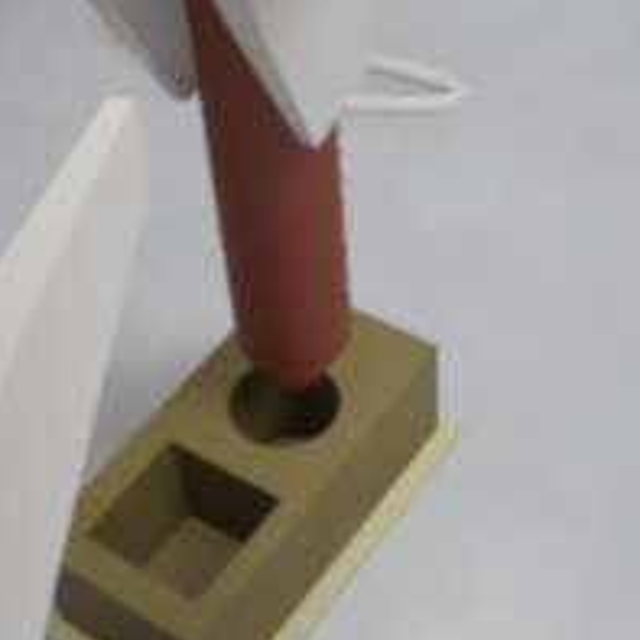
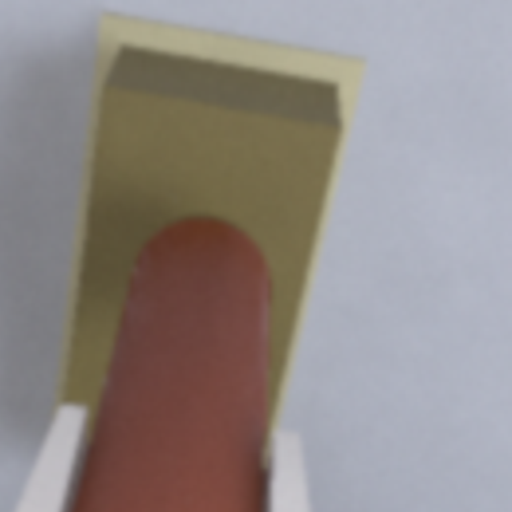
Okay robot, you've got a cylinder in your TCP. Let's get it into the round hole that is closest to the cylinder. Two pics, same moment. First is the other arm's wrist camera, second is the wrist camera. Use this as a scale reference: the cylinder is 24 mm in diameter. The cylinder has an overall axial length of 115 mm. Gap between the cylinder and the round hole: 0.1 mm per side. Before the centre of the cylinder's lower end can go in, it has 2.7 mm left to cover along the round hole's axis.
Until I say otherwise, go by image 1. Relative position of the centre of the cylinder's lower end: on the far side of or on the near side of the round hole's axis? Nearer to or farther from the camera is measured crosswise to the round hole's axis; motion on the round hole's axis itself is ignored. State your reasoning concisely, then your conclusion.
Image 1: leading end at (299, 376), round hole at (283, 402)
Image 2: leading end at (205, 254), round hole at (199, 278)
Let g be the gap along the axis, d the offset away from image 1's camera, and s the offset to the right in image 1
s ≈ 4.0 mm
In image 1 it looks 5.0 mm out along the axis: 0.64 g + 0.77 d - 0.01 s = 5.0
In image 2 it looks -4.3 mm out along the axis: 0.38 g - 0.72 d - 0.58 s = -4.3
Solving: g = 2.8 mm, d = 4.2 mm
Final answer: Far side

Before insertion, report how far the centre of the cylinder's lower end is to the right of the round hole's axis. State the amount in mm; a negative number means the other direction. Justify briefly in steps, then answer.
Leading end at (299, 376), round hole at (283, 402)
Gap along the axis ≈ 2.7 mm
Pushed straight in, it lands at (300, 384)
Its miss has a component of 18.7 px right
Scale that way ≈ 4.69 px/mm
Offset = 18.7 / 4.69 = 4.0 mm
Final answer: 4.0

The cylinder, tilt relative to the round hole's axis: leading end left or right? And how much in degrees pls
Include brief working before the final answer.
Leading end at (299, 376)
50 mm back along its center line: (279, 202)
If it were straight, that would be at (279, 202)
The difference has a component of 0.0 px right
At about 5.36 px/mm, that's 0.0 / 5.36 = 0.0 mm
Its tail end leans asin(0.0 / 50) = 0° that way
Final answer: 0 degrees
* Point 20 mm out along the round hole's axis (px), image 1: (275, 339)
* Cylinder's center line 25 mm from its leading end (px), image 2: (197, 311)
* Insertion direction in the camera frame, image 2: [0.09, -0.58, 0.81]
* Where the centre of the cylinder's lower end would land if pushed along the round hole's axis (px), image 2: (206, 248)
